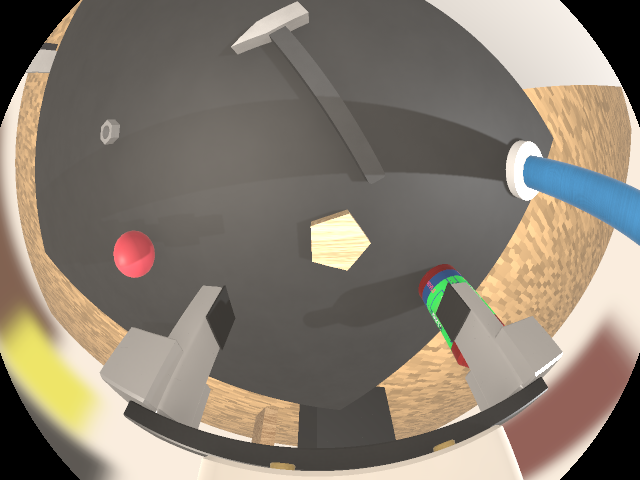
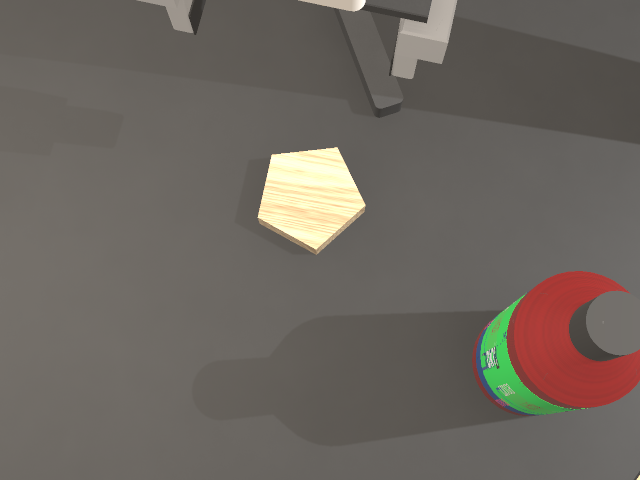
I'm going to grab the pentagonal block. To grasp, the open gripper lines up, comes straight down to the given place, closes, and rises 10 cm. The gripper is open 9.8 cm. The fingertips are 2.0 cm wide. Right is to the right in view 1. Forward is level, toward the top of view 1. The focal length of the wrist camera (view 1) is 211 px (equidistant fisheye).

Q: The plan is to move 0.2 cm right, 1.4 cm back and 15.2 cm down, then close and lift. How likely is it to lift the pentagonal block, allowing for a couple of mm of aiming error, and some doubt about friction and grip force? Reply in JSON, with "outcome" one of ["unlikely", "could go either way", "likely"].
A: {"outcome": "could go either way"}
